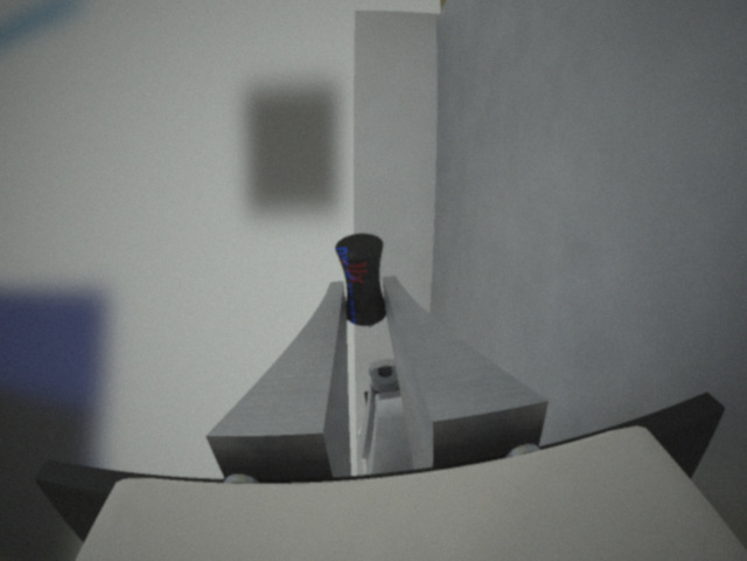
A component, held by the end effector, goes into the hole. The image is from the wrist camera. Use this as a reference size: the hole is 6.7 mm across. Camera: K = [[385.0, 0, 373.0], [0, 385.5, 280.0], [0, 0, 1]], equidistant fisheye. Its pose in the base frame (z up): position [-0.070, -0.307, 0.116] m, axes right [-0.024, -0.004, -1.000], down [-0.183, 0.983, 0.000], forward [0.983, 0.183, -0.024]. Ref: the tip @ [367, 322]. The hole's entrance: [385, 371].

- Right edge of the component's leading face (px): [376, 321]
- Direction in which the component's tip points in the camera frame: [0.07, 0.79, 0.60]
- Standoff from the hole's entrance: 30 mm
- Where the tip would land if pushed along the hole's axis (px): [372, 373]

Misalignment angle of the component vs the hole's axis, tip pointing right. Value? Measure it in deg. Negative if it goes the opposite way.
0

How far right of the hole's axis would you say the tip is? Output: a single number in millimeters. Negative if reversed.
-5

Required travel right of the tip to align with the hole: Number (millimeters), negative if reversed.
5

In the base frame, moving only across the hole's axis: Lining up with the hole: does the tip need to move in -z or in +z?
-z

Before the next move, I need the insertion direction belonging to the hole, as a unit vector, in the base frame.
[0.47, 0.88, -0.07]

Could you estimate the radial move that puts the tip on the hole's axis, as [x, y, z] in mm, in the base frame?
[0.7, -0.8, -5.3]

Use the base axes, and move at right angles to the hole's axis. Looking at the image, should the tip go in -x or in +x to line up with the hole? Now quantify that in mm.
+x, 1 mm

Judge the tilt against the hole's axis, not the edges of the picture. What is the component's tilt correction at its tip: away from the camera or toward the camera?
The tip needs 2° away from the camera.

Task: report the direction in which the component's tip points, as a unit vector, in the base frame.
[0.45, 0.89, -0.08]
